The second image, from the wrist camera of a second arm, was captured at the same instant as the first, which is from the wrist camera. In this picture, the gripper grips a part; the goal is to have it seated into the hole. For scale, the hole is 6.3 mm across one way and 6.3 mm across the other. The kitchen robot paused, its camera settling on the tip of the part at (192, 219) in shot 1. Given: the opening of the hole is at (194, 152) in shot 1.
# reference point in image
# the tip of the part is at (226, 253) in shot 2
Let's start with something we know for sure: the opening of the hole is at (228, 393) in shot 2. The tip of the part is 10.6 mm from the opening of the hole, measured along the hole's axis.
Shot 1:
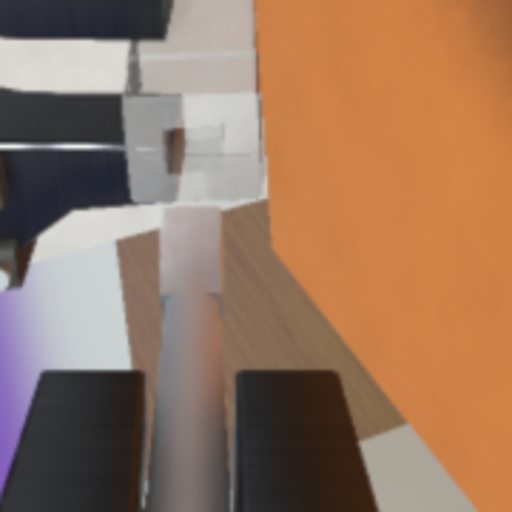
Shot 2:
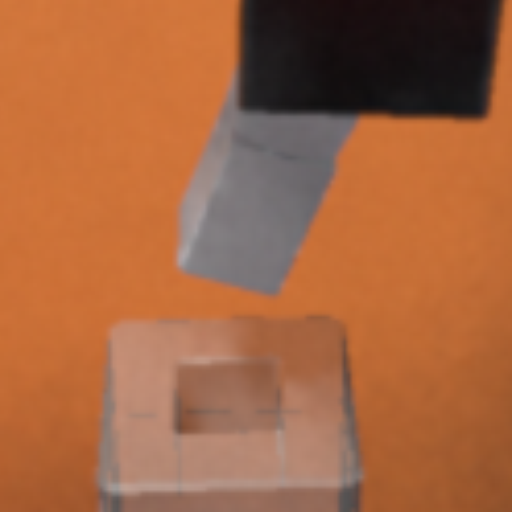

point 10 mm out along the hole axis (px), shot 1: (193, 214)
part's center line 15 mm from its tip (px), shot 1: (190, 365)
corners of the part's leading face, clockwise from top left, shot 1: (161, 206), (221, 205), (223, 232), (165, 233)
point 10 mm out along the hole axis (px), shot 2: (225, 261)
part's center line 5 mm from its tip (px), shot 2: (256, 186)
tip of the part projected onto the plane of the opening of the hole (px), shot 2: (229, 394)
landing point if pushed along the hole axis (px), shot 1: (194, 152)
